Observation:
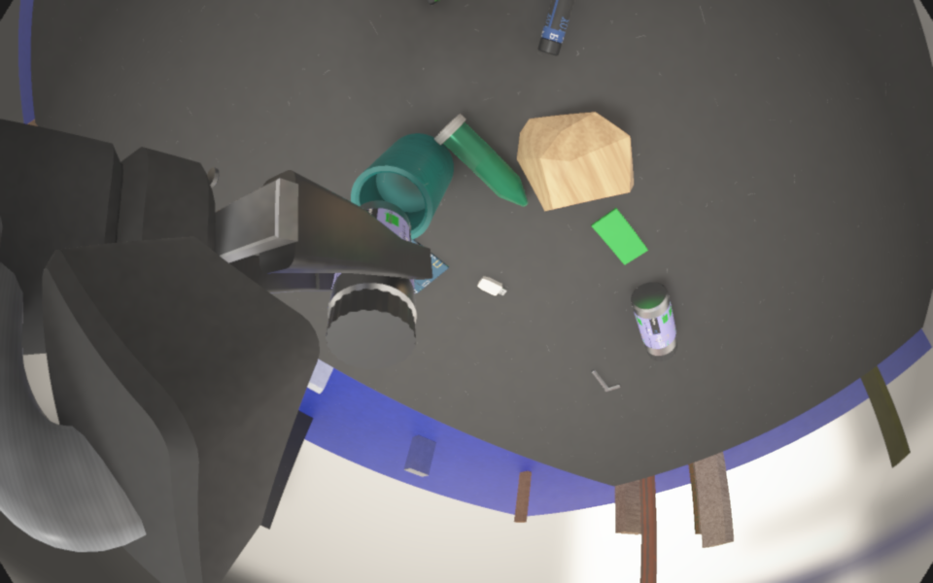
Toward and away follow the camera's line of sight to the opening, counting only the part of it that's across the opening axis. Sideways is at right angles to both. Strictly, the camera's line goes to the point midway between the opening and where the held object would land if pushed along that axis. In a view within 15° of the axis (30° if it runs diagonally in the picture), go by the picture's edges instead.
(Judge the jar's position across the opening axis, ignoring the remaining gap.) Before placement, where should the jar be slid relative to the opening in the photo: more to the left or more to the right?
It should be slid more to the left.

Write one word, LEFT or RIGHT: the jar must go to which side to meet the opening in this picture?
LEFT

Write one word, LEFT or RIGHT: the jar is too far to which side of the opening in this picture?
RIGHT

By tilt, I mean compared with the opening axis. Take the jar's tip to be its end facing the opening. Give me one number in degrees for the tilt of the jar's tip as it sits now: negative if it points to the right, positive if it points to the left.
+14°

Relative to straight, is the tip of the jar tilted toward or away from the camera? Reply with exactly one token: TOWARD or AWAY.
AWAY

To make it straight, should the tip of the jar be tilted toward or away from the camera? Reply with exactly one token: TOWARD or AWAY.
TOWARD

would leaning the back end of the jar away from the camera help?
yes
